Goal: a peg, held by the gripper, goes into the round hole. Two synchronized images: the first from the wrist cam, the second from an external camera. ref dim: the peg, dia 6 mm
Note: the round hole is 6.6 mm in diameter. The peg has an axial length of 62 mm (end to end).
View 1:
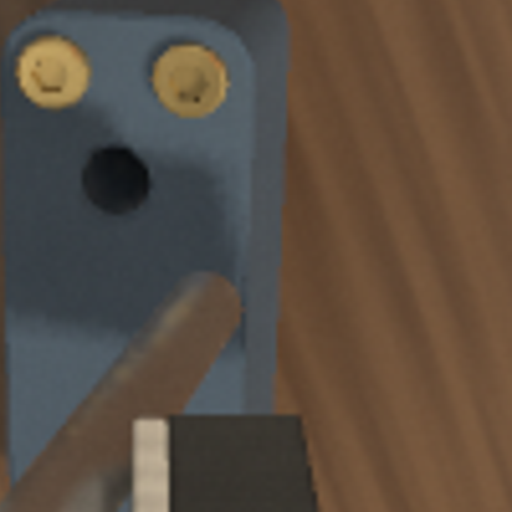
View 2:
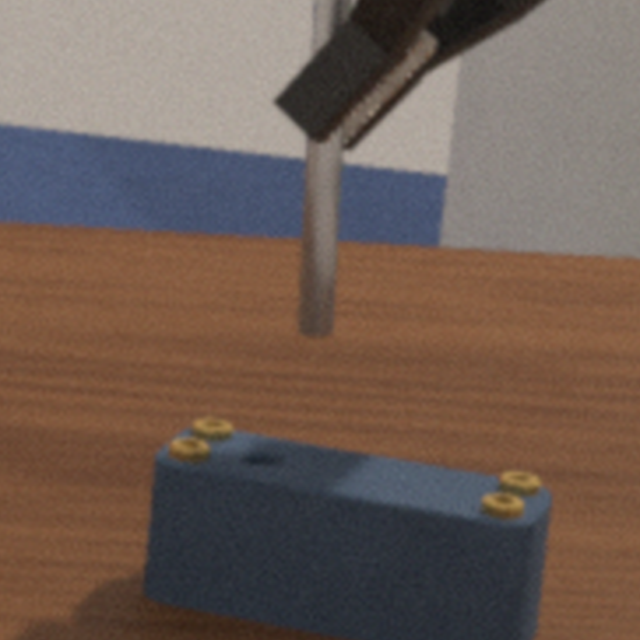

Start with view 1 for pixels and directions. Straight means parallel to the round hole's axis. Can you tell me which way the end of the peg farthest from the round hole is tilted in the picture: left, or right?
Left
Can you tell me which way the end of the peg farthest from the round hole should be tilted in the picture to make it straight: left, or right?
Right
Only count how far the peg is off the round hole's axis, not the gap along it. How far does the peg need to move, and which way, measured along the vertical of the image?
3.9 mm toward the top
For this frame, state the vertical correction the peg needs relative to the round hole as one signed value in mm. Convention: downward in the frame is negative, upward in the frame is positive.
+3.9 mm
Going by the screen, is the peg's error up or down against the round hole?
The error is down on the screen.
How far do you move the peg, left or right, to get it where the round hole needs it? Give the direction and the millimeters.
12.3 mm left
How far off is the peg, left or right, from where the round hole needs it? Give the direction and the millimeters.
12.3 mm right
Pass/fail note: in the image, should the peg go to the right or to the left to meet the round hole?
To the left
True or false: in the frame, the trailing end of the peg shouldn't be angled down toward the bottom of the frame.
False
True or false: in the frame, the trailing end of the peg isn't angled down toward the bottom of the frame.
True
